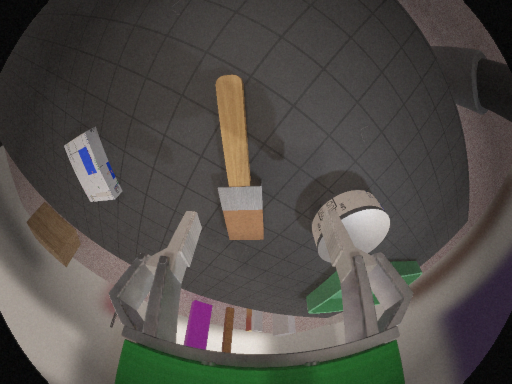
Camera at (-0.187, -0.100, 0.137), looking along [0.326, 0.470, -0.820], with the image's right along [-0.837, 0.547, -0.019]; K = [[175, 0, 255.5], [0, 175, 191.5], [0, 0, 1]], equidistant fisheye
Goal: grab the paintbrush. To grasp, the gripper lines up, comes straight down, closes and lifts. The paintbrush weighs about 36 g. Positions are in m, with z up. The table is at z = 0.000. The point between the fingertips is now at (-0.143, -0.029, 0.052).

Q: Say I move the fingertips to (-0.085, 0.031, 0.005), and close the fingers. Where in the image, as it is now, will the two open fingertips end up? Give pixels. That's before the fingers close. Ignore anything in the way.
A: (211, 241) and (283, 241)

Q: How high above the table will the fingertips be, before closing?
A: 0.005 m

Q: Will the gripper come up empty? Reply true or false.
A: true

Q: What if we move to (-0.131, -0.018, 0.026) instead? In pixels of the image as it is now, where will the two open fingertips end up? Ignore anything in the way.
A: (206, 213) and (306, 213)

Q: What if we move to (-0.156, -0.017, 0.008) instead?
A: (231, 189) and (326, 189)

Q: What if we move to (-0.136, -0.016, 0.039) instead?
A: (208, 222) and (315, 221)

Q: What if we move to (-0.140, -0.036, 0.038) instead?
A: (195, 203) and (311, 202)

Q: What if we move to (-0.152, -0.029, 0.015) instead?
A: (218, 186) and (319, 185)

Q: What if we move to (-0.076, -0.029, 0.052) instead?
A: (153, 244) and (244, 251)

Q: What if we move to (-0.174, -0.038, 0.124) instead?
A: (195, 317) and (414, 290)

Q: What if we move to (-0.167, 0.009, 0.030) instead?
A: (257, 219) and (351, 216)
